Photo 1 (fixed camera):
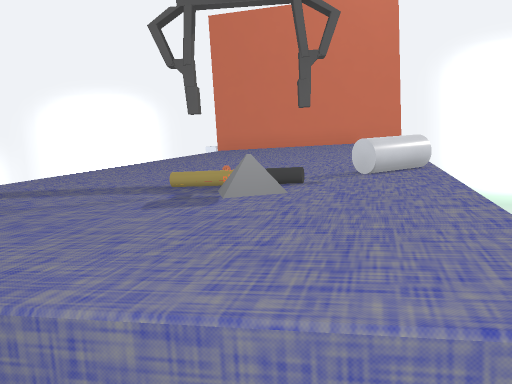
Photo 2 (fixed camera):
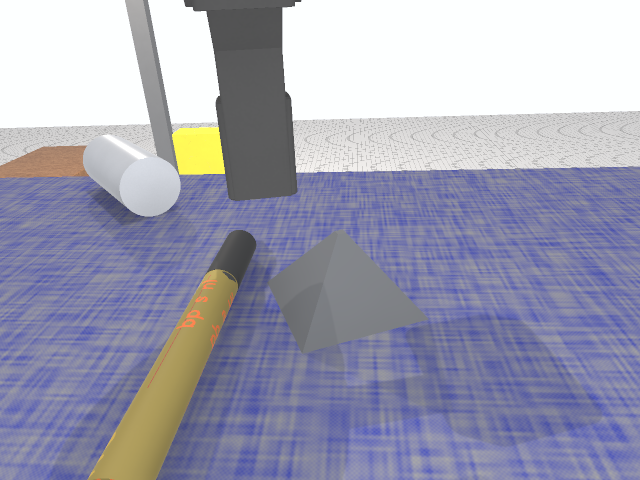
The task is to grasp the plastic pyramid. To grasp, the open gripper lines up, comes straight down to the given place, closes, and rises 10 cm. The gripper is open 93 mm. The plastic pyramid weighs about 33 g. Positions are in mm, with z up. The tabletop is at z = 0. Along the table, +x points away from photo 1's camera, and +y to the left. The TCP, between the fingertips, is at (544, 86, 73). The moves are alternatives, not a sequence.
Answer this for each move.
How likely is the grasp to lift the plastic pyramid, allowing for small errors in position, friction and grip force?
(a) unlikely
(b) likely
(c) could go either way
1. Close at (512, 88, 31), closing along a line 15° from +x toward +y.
a
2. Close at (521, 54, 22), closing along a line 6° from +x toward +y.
a
